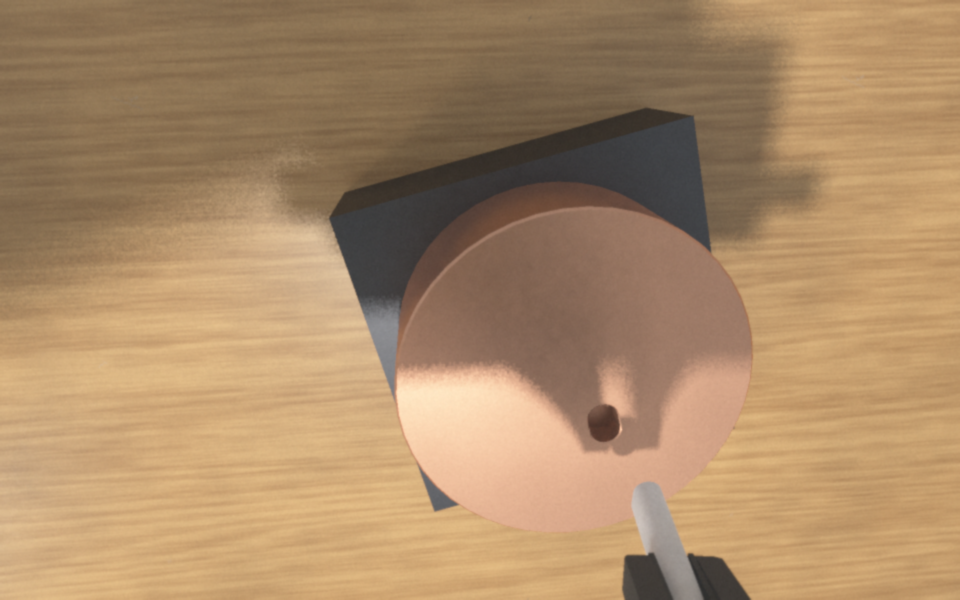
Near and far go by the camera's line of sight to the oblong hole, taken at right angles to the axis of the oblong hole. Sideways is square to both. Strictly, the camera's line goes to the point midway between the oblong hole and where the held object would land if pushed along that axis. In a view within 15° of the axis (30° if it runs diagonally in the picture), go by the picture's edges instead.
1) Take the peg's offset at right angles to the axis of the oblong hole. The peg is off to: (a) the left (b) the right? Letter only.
b

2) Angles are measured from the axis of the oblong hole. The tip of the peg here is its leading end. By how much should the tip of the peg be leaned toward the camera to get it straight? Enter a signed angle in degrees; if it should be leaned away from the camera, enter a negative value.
-2°

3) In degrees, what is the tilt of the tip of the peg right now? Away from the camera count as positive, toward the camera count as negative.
-2°

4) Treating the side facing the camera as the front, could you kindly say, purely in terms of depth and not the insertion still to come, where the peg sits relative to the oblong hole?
Behind it

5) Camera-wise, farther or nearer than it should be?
Farther

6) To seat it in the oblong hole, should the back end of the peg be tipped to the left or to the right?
right

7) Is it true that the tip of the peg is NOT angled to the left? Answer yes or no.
yes

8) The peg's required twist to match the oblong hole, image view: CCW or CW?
CCW
